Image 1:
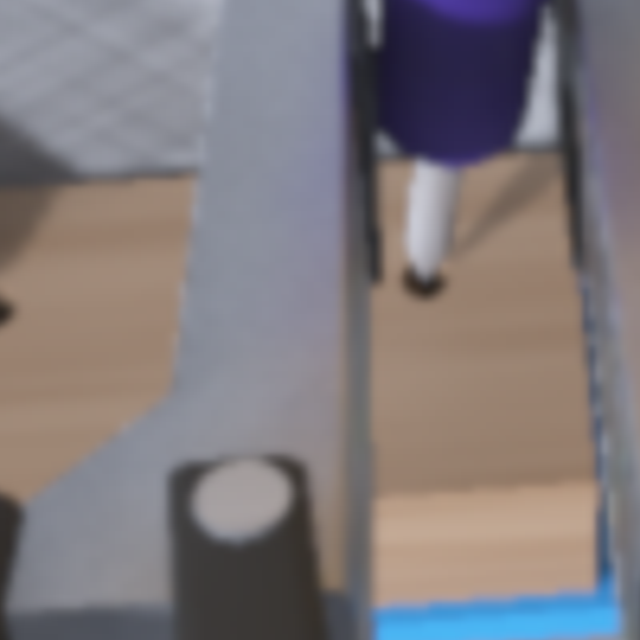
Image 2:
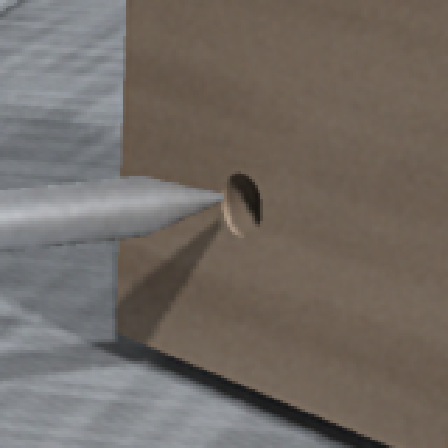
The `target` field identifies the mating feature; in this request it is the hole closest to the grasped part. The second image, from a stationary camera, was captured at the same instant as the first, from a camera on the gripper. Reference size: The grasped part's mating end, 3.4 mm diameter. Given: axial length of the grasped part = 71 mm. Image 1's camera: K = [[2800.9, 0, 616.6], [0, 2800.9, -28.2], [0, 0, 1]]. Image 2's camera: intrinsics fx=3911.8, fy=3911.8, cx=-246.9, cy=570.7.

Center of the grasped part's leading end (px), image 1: (425, 276)
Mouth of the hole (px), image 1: (425, 278)
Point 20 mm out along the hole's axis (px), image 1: (412, 140)
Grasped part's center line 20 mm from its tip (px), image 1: (444, 137)
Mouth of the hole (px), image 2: (242, 205)
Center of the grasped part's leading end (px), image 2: (221, 197)
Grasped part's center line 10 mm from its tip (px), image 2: (63, 214)
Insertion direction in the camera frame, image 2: [0.86, -0.17, 0.48]
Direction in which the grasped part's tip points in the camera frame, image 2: [0.91, -0.13, 0.39]
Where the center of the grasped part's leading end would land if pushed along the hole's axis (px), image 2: (242, 194)
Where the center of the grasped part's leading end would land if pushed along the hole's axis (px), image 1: (426, 285)
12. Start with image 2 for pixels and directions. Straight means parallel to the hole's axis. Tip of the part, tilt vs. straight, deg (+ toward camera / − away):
6°
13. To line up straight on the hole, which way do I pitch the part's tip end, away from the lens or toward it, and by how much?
Away from the lens, 6°
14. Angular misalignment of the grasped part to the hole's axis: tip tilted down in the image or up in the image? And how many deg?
Down, 2 deg
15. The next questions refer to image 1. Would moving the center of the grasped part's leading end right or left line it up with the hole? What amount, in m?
0.0000 m
